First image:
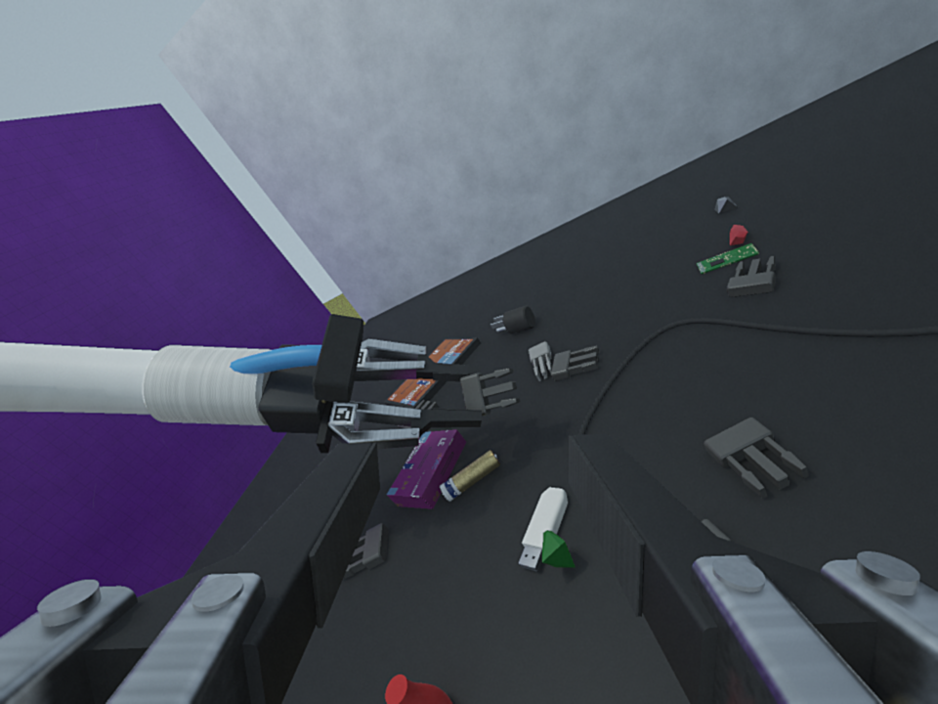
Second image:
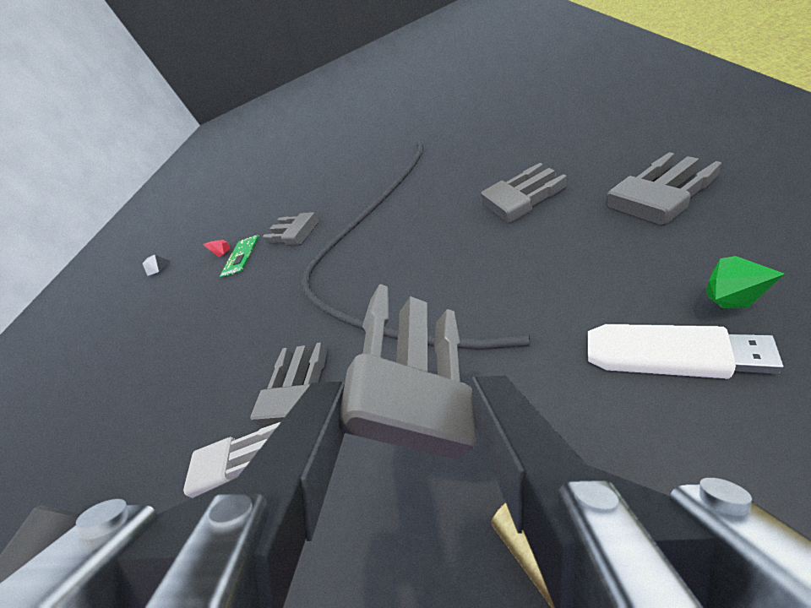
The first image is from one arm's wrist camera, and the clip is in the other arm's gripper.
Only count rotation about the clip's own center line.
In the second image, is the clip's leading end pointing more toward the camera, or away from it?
Away
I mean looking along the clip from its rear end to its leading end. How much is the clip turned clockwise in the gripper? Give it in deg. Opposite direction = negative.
27.2
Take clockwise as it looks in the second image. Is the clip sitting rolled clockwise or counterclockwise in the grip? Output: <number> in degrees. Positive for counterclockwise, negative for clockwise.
-27.2
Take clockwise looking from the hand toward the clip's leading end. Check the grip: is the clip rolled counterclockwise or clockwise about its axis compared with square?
Clockwise
